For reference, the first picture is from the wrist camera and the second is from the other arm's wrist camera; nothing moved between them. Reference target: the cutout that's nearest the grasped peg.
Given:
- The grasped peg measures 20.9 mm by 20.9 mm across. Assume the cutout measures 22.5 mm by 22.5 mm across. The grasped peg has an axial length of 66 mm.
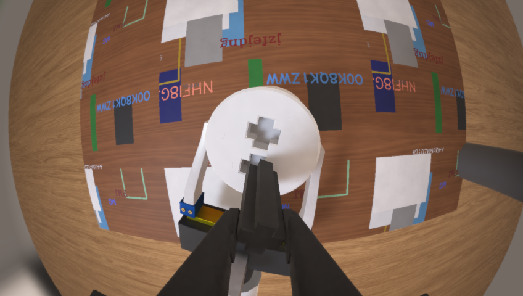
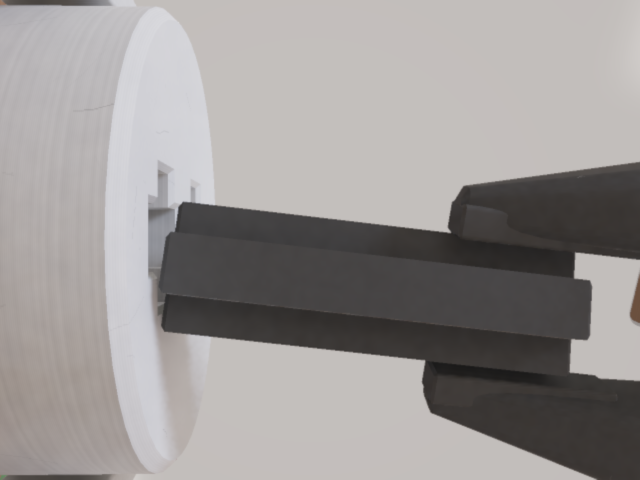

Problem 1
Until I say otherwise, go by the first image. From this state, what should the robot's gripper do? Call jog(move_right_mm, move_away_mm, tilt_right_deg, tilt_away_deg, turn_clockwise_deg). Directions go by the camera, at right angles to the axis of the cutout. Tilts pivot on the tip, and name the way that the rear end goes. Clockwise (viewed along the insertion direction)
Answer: jog(-4.9, -0.1, -7, 1, -8)

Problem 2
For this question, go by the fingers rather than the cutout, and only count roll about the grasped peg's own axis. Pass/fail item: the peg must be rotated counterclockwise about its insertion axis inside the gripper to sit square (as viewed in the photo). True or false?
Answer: True

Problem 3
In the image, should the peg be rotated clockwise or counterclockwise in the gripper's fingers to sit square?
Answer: counterclockwise
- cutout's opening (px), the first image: (255, 169)
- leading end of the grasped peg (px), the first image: (261, 172)
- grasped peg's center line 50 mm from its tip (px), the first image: (260, 218)
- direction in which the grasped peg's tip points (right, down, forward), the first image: [-0.01, -0.37, 0.93]
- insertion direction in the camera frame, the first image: [0.11, -0.35, 0.93]
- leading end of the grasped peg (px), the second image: (174, 267)
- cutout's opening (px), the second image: (166, 237)
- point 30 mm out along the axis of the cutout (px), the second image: (345, 237)
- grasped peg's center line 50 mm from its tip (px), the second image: (470, 301)
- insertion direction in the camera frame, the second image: [-1.00, 0.00, -0.02]
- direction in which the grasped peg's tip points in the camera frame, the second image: [-0.99, -0.12, -0.03]
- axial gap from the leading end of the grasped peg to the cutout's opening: 1.3 mm
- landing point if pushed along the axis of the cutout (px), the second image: (166, 267)
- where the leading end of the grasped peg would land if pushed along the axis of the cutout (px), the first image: (261, 171)
